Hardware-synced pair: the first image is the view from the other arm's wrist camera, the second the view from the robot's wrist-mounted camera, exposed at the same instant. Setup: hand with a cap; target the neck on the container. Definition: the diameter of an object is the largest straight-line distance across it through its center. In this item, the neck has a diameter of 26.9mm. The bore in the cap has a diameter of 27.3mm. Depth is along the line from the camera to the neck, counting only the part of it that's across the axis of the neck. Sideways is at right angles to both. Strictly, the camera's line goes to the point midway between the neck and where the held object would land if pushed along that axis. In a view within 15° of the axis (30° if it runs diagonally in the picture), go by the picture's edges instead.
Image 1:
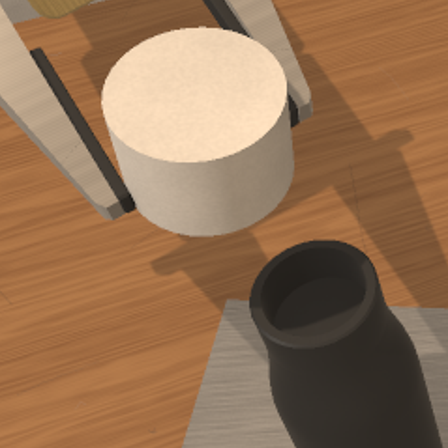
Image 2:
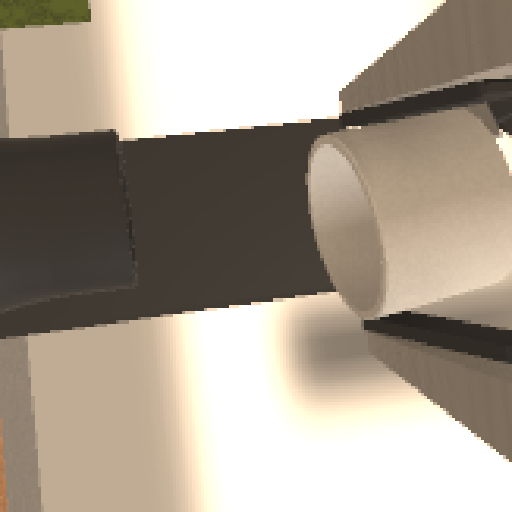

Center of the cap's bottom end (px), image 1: (211, 169)
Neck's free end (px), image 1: (313, 290)
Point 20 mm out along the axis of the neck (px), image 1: (292, 234)
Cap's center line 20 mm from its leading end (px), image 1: (197, 101)
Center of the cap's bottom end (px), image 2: (342, 228)
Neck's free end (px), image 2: (127, 208)
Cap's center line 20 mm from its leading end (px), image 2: (452, 199)
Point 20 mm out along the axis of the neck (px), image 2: (244, 193)
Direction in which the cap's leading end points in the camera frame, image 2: [-0.93, 0.24, -0.27]
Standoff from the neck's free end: 33.6 mm
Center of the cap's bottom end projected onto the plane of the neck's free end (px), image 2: (130, 256)
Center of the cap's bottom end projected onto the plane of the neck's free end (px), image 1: (255, 268)
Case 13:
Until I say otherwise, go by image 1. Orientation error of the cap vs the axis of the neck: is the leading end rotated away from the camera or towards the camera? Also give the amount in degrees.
Away, 6°
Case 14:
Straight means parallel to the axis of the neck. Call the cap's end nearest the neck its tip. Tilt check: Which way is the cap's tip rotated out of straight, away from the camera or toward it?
The tip is rotated 6° away from the camera.
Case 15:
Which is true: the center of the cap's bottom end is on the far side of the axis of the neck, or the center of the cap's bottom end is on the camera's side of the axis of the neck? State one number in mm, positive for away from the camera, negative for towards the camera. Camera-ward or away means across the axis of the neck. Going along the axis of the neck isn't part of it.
11.2
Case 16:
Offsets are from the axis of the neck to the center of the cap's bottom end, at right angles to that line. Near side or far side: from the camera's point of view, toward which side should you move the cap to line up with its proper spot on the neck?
Near side
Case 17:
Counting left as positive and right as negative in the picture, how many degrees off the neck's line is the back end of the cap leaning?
-8°
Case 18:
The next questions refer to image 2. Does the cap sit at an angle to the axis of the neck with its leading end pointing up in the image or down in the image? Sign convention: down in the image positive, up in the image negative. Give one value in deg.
7
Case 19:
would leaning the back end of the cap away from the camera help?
no
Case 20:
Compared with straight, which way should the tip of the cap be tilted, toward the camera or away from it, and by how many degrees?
Away from the camera, 7°
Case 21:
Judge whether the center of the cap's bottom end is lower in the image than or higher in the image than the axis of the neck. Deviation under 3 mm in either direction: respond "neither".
Lower
